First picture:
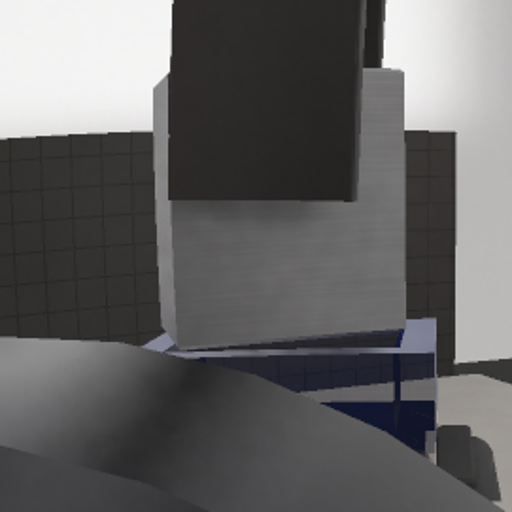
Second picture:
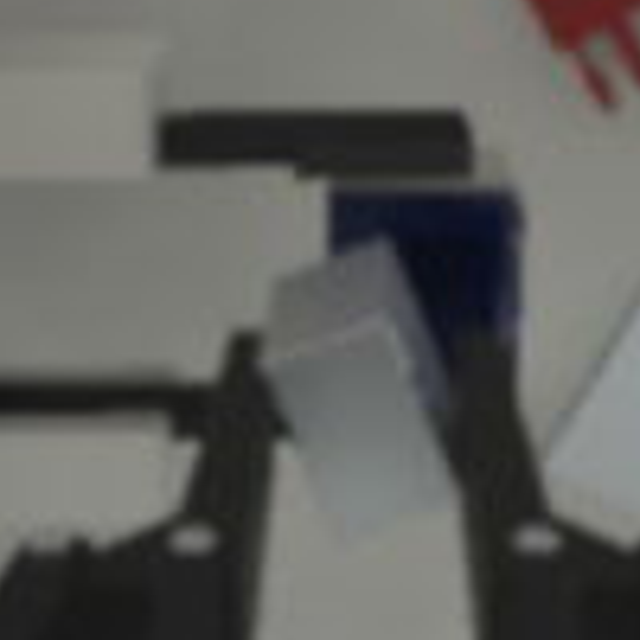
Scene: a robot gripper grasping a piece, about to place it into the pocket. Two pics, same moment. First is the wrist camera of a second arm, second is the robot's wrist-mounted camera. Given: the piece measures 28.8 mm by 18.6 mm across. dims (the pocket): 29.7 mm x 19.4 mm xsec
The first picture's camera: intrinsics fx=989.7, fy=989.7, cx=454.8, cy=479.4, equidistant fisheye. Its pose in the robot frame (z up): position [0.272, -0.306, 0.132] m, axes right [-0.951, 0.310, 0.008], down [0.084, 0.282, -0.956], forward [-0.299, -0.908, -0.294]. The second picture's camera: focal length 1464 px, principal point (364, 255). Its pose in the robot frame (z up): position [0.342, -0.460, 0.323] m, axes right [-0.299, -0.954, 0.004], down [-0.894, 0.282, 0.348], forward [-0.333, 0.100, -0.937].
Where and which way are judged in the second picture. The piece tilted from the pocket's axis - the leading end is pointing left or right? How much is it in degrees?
Right, 1°

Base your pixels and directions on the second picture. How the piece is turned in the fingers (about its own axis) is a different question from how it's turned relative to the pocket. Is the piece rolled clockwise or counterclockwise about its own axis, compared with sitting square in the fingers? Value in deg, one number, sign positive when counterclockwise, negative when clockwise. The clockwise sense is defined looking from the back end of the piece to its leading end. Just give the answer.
+22

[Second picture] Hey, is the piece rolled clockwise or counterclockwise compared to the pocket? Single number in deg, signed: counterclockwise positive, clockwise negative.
+22

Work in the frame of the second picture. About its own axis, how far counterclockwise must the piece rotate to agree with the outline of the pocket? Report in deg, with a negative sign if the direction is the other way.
-22

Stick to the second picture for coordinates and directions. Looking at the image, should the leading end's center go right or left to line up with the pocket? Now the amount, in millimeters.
Right, 9.1 mm

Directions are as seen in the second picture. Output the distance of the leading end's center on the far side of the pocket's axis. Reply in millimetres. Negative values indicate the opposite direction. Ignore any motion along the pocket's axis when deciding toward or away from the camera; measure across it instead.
-0.6
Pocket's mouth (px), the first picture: (290, 336)
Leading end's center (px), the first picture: (278, 330)
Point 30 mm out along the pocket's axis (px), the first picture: (284, 121)
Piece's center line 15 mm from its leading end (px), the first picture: (274, 215)
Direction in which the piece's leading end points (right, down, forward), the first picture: [0.00, 0.95, 0.31]
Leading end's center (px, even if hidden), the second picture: (365, 337)
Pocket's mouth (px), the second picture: (423, 332)
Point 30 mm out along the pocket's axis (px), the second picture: (431, 415)
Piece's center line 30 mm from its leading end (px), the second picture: (363, 423)
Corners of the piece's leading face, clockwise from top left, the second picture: (278, 279), (384, 239), (449, 393), (347, 430)
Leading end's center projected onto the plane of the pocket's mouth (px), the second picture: (365, 331)
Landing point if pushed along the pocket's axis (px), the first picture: (279, 347)
